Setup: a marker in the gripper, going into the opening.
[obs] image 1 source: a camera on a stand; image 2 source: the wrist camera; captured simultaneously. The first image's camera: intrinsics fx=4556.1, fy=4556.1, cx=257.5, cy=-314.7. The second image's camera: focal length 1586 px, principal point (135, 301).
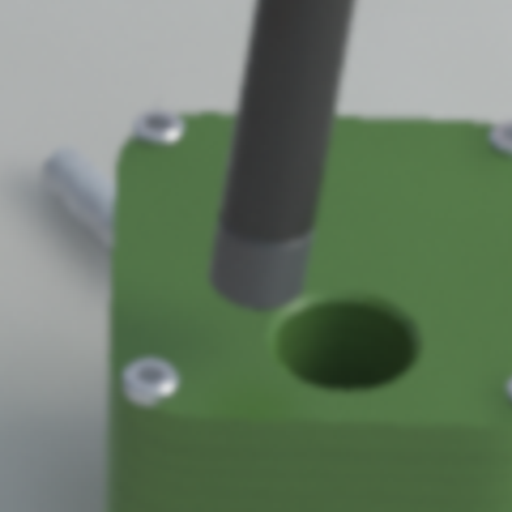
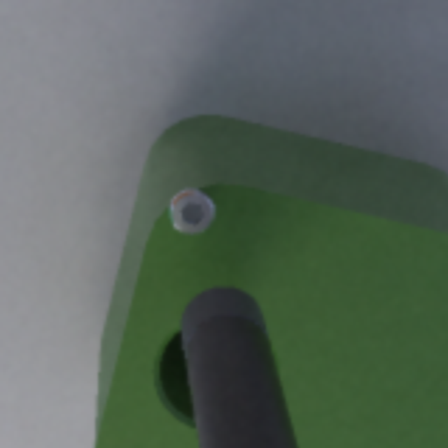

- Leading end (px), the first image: (254, 286)
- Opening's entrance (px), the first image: (344, 340)
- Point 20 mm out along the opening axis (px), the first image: (352, 217)
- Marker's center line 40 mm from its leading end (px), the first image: (302, 19)
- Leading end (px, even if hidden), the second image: (221, 321)
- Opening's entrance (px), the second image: (216, 373)
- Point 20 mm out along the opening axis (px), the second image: (223, 422)
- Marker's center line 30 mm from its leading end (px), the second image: (242, 420)
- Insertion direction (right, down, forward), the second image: [0.00, -0.31, 0.95]
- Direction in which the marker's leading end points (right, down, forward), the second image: [-0.04, -0.42, 0.91]
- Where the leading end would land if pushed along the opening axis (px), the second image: (218, 299)
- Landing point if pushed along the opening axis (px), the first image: (251, 351)
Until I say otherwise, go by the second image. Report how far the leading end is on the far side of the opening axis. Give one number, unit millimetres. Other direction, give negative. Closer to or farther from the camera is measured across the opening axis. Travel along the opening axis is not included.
-12.0
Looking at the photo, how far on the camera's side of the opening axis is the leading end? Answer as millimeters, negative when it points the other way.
12.0
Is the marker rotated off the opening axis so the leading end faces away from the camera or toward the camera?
Toward
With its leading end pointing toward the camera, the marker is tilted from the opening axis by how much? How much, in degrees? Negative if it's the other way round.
7
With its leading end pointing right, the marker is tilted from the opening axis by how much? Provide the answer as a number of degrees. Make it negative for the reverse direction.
-1
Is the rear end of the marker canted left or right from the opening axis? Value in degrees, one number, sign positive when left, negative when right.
-1
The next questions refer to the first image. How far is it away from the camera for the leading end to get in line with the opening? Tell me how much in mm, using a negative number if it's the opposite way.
3.3
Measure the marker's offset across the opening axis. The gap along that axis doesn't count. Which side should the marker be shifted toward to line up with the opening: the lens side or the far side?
the far side
